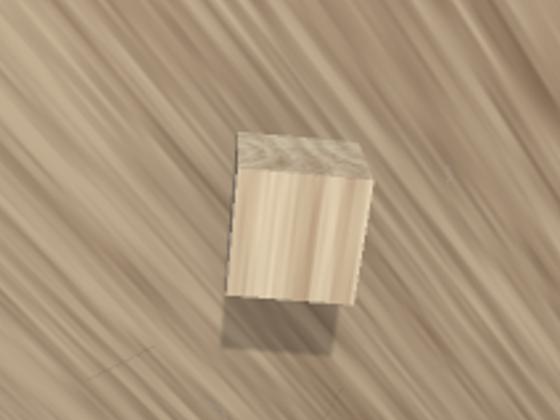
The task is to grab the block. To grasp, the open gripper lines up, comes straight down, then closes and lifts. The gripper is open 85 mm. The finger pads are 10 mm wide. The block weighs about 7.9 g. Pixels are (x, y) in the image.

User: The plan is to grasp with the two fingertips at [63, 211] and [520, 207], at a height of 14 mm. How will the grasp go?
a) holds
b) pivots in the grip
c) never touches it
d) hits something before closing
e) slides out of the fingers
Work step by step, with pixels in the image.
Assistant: Way in: clear.
The fingers overlap it by 8 mm from their tips.
Width at the pads: 24 mm
Once gripped, the pads press on it about 5° from head-on.
Weight: about 7.9 g
Center of mass: [294, 216], 3 mm horizontally from the middle of where it's gripped
The pads can hold that.
Answer: a
